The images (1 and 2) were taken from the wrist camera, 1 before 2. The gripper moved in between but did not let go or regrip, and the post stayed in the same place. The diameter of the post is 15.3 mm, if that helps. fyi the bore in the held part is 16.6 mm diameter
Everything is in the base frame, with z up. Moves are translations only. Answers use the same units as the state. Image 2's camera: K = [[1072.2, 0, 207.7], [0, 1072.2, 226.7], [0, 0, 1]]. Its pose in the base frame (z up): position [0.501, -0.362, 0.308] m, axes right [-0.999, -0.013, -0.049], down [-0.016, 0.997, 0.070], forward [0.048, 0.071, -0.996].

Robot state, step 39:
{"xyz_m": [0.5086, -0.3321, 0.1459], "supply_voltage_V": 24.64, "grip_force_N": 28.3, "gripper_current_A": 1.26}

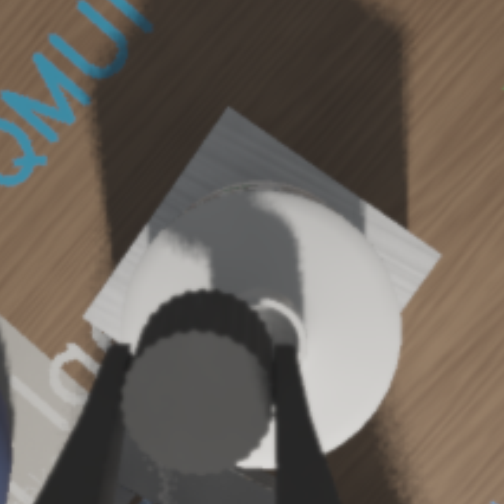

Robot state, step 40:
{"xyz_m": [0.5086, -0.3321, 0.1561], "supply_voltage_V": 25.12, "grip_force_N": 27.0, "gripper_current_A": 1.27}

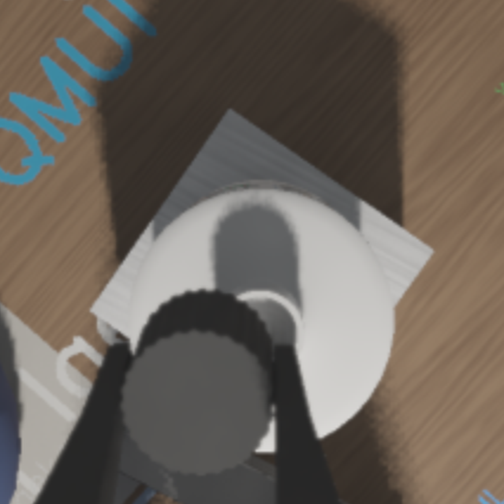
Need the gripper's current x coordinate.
0.5086
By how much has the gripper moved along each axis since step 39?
[0.0000, 0.0000, 0.0102]
